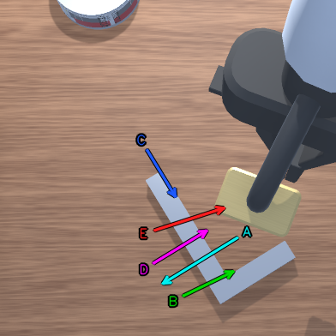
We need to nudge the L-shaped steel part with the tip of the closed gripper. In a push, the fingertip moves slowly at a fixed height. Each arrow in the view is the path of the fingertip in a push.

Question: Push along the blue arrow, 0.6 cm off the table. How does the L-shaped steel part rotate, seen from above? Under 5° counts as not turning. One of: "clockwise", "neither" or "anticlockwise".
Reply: neither
